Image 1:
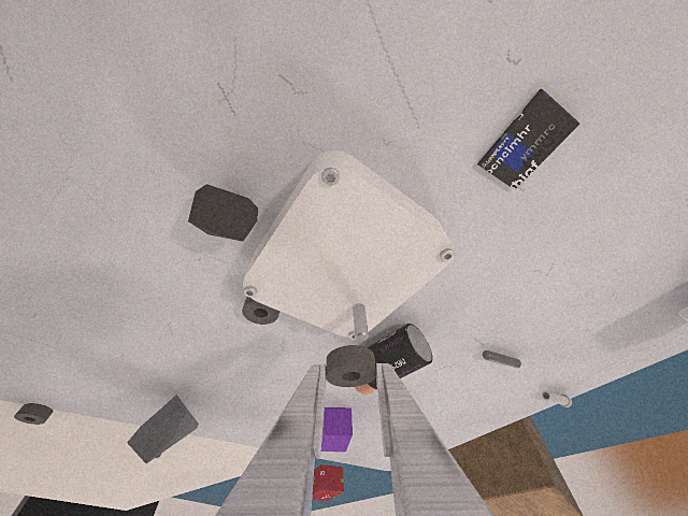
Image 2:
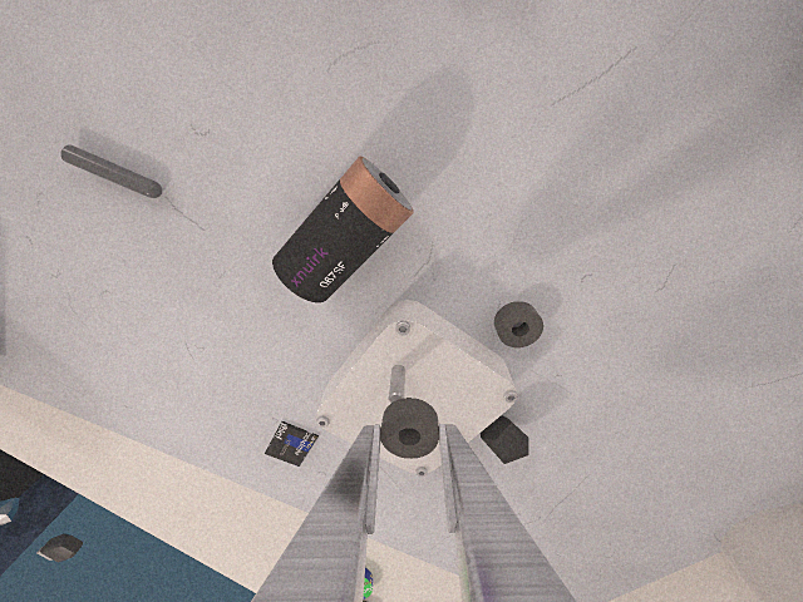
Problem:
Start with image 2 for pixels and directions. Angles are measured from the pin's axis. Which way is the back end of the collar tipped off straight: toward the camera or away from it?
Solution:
The back end is tipped toward the camera.
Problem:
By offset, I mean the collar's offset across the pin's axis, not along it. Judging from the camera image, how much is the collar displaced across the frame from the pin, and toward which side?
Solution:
5.6 mm toward the right
